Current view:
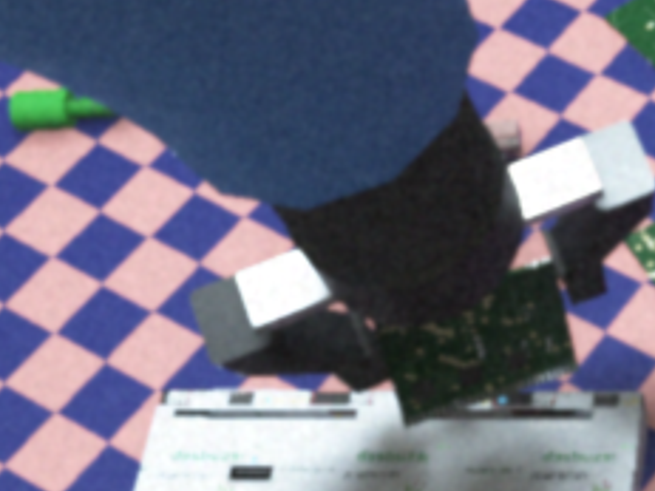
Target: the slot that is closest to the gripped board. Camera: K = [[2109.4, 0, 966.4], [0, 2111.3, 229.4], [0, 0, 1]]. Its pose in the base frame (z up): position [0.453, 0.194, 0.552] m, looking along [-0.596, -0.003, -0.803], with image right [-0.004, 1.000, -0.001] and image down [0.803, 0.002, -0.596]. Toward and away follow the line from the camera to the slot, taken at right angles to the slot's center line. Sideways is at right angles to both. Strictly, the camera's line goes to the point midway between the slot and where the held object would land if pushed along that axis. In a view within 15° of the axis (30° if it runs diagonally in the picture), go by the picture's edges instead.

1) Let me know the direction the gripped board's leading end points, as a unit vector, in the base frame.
[0.17, 0.02, -0.99]
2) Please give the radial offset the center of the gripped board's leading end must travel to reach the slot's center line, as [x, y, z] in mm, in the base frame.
[3.0, 1.8, 0.0]
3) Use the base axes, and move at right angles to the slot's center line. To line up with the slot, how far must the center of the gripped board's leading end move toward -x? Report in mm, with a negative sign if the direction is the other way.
-3
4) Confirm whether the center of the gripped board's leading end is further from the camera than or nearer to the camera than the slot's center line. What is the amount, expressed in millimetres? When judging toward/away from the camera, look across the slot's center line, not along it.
4 mm further
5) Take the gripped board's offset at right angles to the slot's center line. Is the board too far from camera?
Yes
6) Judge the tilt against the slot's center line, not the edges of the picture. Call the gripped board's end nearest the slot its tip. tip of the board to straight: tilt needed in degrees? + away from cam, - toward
+10°
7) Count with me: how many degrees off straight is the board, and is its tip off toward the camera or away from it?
10 degrees, toward the camera.
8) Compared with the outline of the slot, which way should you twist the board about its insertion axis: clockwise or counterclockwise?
Twist it clockwise.
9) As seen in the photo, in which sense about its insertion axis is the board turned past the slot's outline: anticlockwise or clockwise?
anticlockwise
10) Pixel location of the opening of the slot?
(500, 414)
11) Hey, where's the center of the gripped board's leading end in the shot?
(492, 397)
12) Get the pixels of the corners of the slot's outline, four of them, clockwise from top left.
(408, 408), (593, 409), (592, 420), (406, 419)
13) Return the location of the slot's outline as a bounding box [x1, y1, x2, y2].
[406, 408, 593, 420]
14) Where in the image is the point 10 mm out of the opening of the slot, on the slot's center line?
(494, 396)
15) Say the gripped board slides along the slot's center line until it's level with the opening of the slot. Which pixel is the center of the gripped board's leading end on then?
(495, 405)
